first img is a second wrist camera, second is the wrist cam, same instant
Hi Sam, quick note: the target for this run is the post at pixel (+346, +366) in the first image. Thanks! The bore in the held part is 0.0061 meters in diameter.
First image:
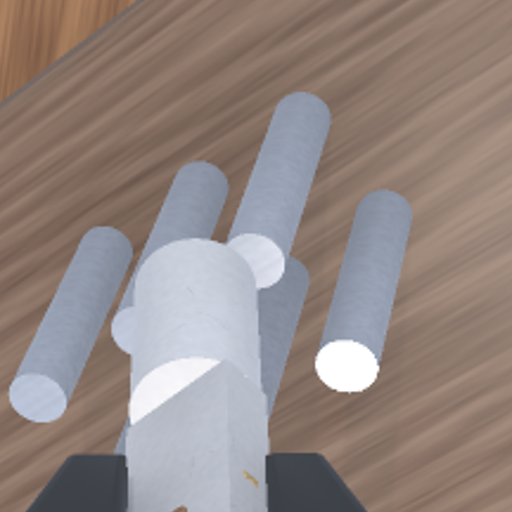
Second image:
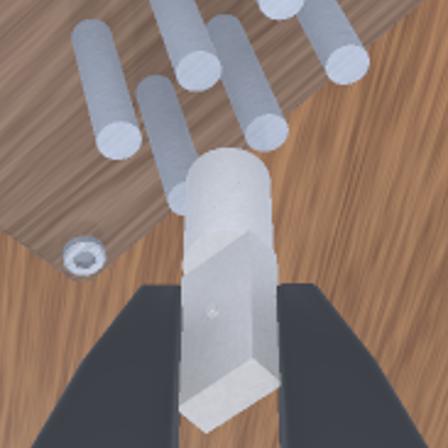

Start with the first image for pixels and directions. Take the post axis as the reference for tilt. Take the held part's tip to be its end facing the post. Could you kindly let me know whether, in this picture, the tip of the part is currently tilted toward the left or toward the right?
The tip is tilted toward the left.
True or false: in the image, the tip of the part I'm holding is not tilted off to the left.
False
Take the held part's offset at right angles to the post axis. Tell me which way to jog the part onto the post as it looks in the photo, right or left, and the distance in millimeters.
Right, 15.0 millimeters
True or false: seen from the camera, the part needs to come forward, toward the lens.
False
